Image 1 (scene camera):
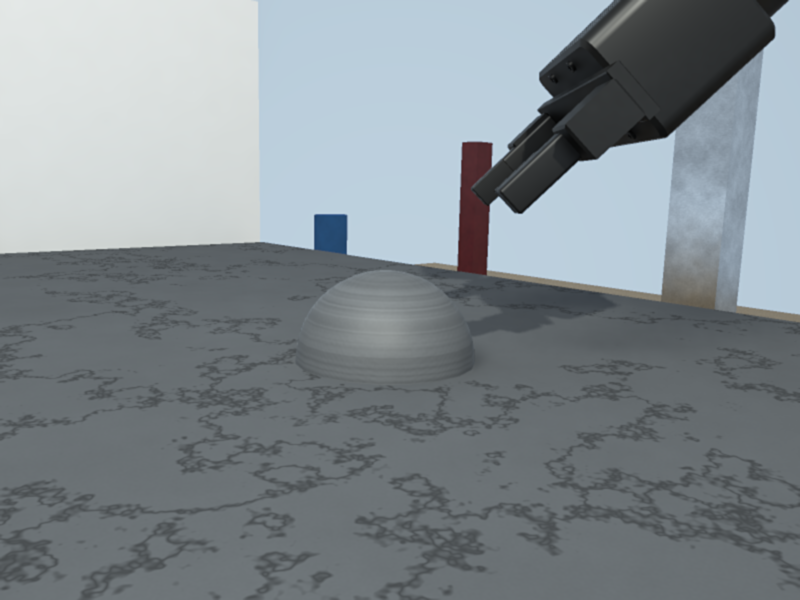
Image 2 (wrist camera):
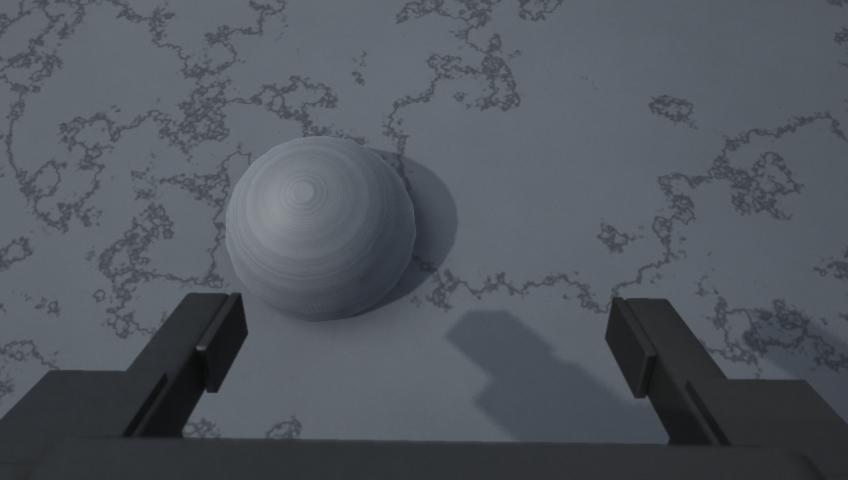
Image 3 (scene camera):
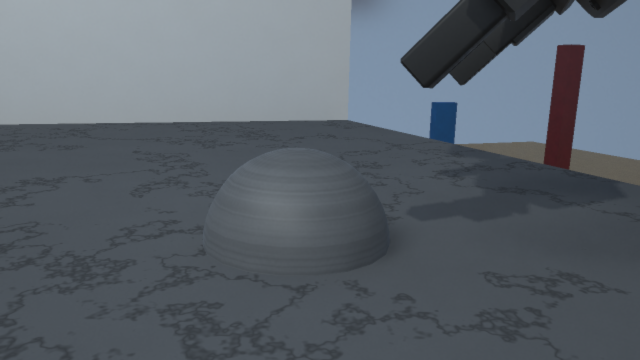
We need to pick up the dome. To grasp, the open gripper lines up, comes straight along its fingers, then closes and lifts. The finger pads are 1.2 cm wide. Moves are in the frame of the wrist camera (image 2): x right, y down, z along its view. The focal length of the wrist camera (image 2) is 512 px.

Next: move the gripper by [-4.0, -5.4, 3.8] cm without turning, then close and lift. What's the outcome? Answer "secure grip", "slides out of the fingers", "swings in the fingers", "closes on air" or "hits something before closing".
closes on air
